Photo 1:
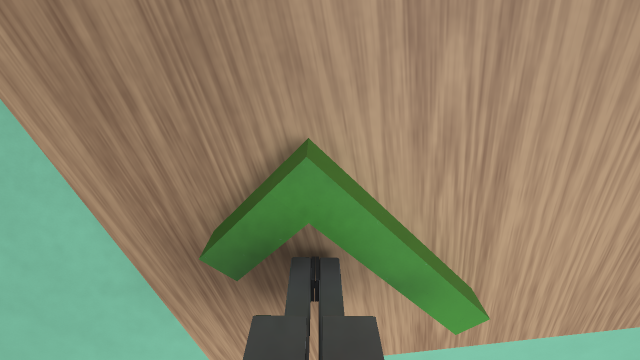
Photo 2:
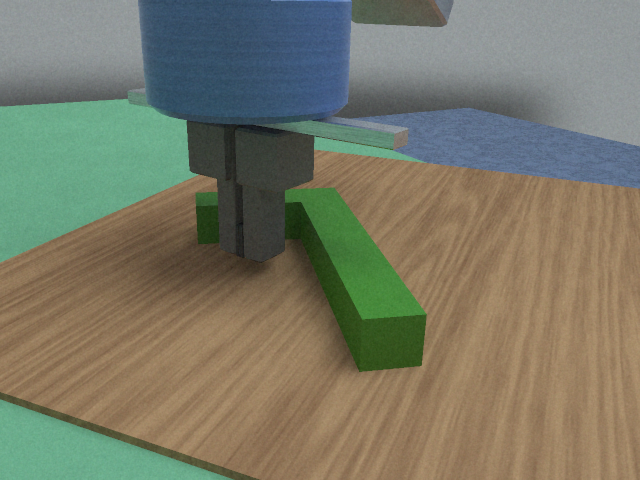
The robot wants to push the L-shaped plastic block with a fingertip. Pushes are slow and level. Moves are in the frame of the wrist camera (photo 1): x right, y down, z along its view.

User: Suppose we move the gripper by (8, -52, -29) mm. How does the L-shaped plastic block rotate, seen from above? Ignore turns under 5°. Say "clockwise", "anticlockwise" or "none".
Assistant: clockwise
